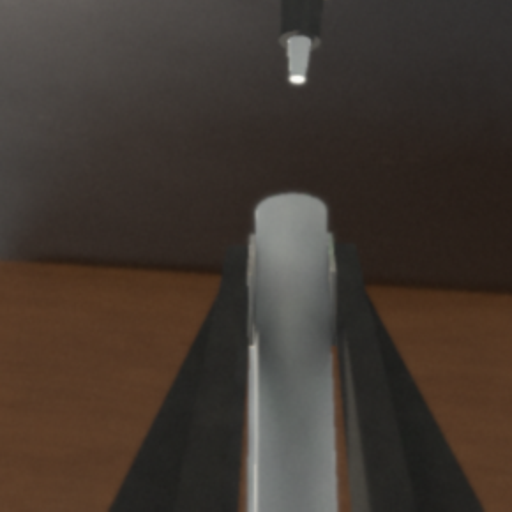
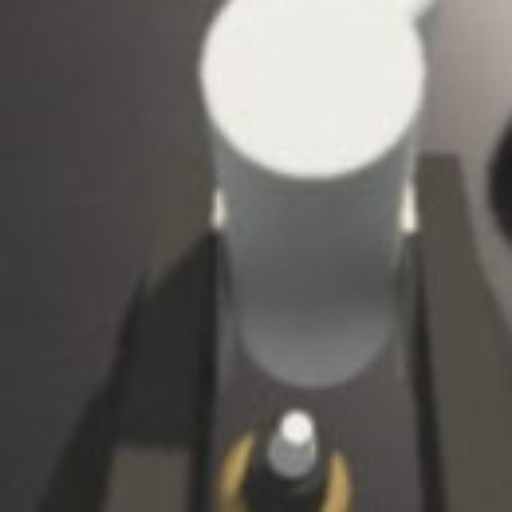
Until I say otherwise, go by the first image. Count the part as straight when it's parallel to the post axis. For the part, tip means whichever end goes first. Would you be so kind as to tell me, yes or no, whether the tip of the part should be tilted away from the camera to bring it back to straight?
No

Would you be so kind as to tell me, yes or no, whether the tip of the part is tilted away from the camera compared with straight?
Yes

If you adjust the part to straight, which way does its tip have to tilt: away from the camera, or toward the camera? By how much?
Toward the camera, 6 degrees

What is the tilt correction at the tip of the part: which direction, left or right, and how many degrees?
Right, 4°

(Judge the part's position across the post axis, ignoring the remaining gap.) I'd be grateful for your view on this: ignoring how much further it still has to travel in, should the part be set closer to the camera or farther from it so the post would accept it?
closer
